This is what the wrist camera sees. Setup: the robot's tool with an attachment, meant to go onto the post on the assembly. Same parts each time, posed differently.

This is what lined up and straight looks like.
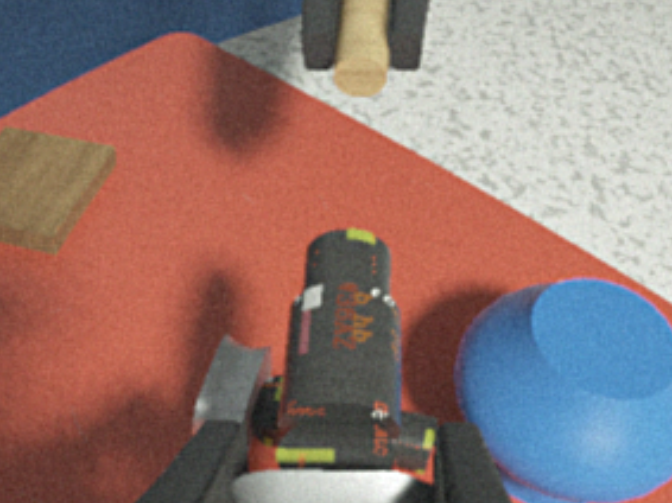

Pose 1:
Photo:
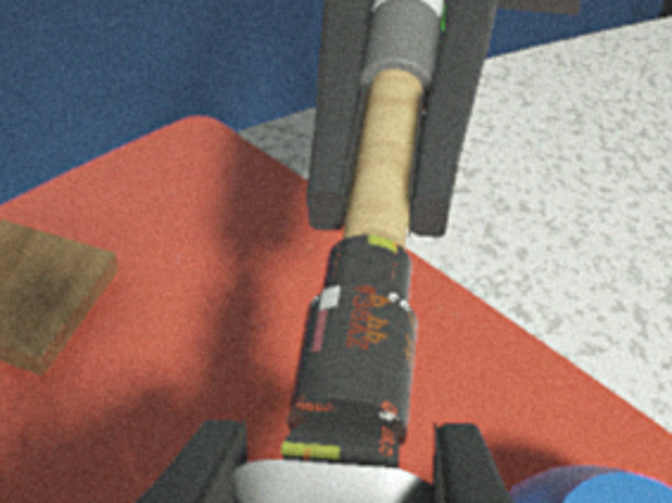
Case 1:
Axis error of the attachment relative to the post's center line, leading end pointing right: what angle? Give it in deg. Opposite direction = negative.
0
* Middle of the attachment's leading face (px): (369, 261)

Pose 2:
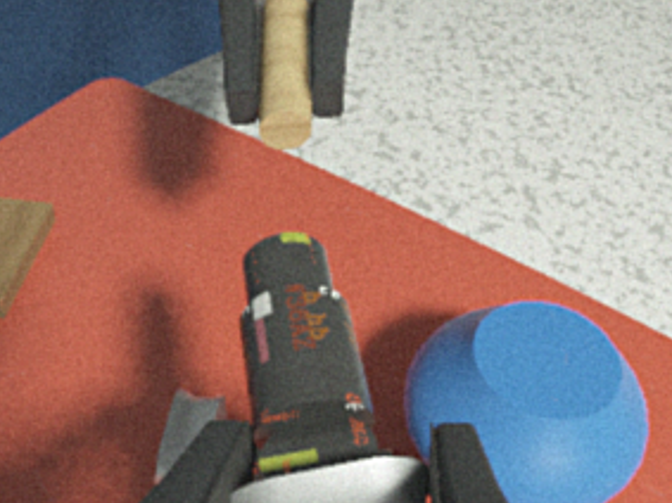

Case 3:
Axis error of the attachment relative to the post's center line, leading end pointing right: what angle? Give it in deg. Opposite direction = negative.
-7
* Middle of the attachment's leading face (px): (284, 259)

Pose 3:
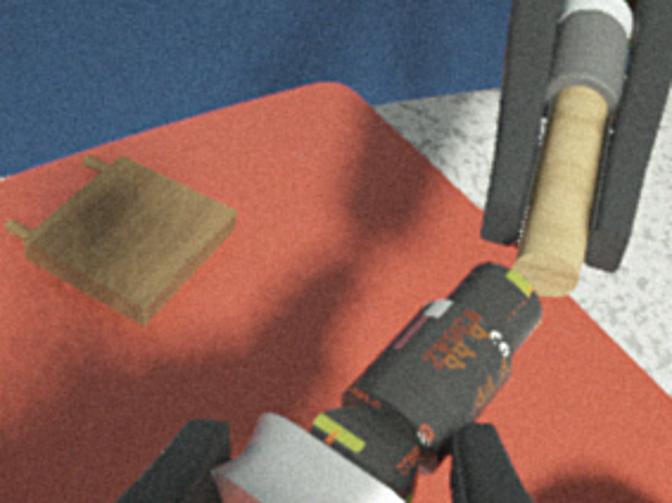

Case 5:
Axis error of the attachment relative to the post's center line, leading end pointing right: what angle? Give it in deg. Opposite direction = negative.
+21
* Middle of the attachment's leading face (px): (506, 295)

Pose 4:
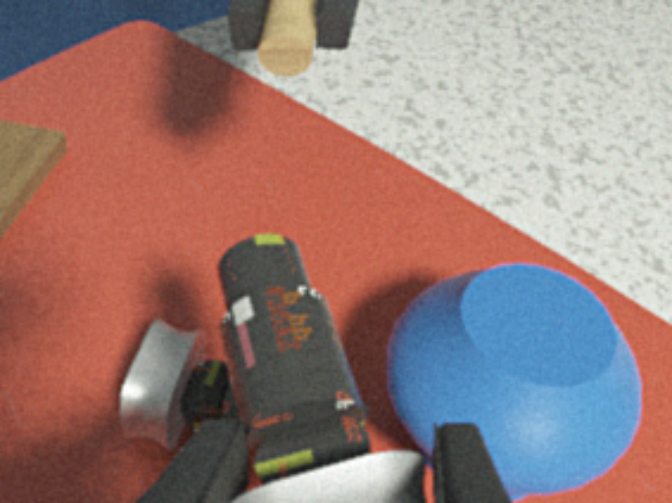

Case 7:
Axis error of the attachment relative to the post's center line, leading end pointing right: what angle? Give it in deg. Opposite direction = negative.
-18
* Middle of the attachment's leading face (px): (258, 261)

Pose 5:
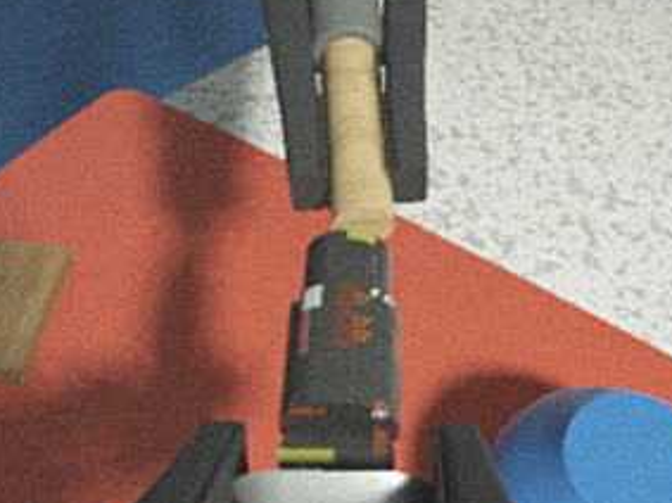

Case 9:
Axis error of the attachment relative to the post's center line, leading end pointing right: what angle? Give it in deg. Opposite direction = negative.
+6
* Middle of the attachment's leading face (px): (348, 254)

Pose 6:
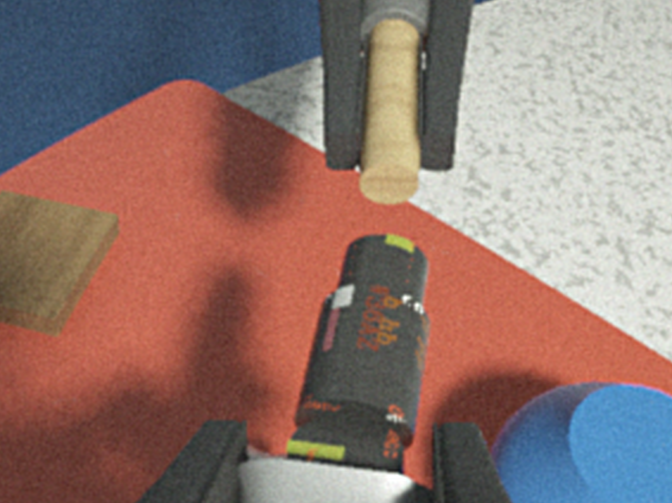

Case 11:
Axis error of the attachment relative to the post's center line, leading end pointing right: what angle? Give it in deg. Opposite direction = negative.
+8
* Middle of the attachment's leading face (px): (386, 260)

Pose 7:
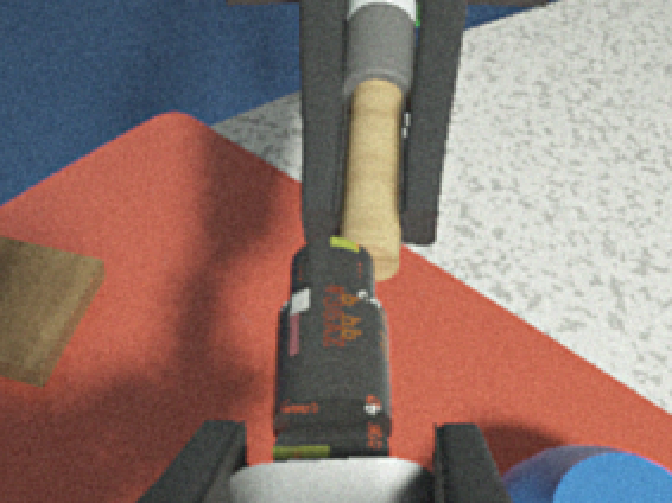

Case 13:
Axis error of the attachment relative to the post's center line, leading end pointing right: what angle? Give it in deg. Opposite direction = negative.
-3
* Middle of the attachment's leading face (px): (332, 265)
